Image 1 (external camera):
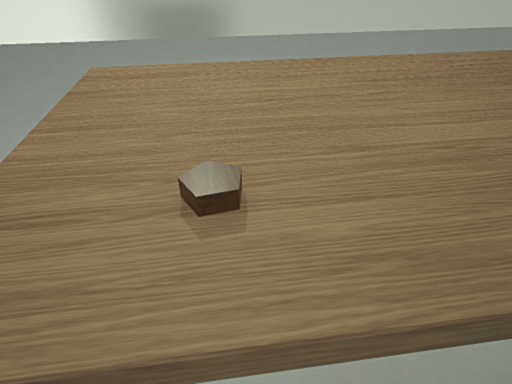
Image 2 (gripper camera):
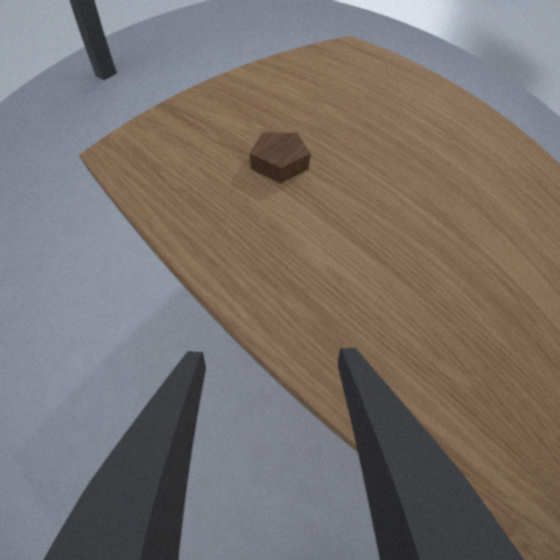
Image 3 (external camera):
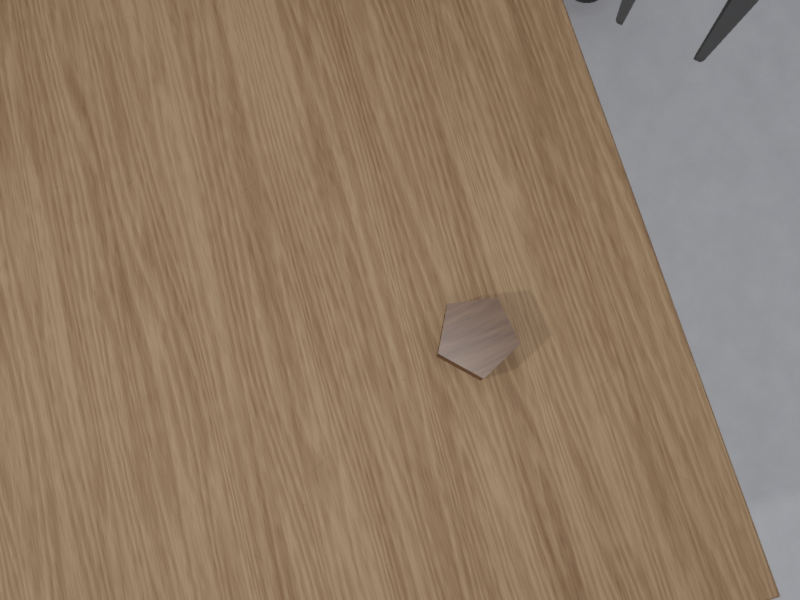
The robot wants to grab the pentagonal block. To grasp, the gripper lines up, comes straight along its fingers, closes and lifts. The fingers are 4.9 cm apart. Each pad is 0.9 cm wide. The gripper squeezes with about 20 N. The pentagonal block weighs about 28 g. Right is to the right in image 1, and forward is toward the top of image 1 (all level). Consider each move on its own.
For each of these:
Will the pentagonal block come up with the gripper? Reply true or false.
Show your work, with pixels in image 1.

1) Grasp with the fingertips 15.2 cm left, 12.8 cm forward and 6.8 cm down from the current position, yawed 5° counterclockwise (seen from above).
Open fingertips: [198, 185] and [233, 159]
Their height above the table: 2.9 cm
Way in: clear.
Between the pads: nothing. They close 0.6 cm to the side of it.
Answer: false

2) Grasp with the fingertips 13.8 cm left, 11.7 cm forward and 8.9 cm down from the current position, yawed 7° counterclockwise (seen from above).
Open fingertips: [218, 214] and [249, 184]
Their height above the table: 0.9 cm
Way in: clear.
The fingers overlap it by 1.0 cm from their tips.
They meet a corner or a slope.
That's too steep for friction to hold.
Answer: false
